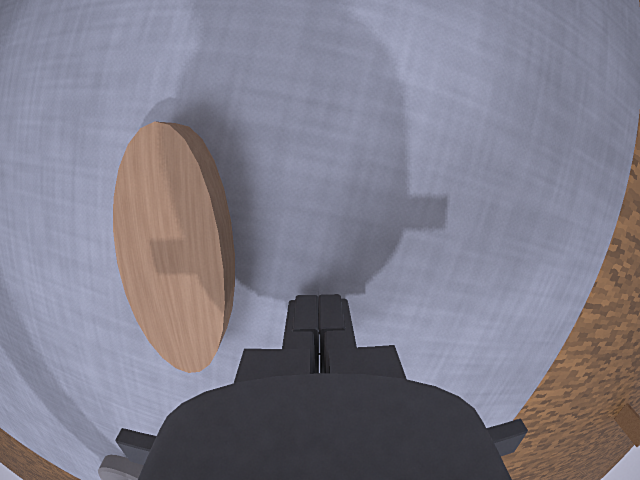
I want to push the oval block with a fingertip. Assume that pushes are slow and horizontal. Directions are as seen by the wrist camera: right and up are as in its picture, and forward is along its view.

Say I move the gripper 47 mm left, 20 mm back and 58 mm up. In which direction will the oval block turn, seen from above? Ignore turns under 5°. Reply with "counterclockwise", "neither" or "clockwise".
counterclockwise
